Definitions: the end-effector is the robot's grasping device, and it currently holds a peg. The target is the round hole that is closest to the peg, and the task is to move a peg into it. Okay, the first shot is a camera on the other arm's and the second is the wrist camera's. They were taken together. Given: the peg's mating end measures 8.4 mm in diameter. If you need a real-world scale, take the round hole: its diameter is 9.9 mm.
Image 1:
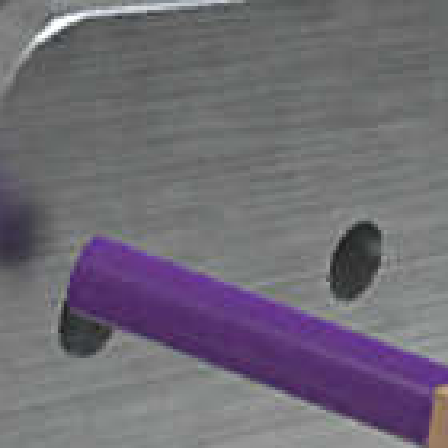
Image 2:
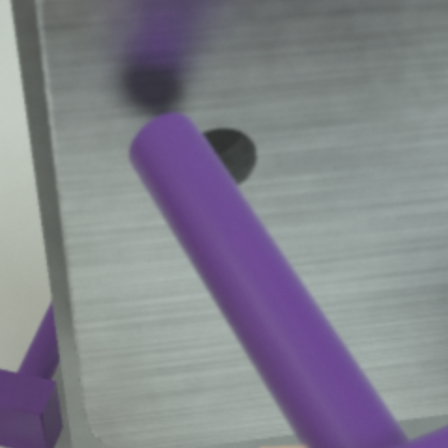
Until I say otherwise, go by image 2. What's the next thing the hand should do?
Swing the peg's back end 14° left and 8° closer to the camera, pivoting on its tip. Move the peg 5.6 mm right and 8.8 mm farther from the camera. Then guide it straight in.
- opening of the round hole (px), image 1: (90, 314)
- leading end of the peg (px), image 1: (87, 273)
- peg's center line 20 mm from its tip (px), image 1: (260, 339)
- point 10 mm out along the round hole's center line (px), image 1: (160, 344)
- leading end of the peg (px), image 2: (163, 144)
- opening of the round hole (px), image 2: (217, 162)
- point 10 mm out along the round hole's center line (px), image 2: (233, 216)
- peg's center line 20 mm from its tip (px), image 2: (243, 269)
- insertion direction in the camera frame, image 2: [-0.16, -0.79, 0.59]
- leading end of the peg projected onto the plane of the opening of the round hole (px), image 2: (156, 117)
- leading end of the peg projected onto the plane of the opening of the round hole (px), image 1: (52, 258)
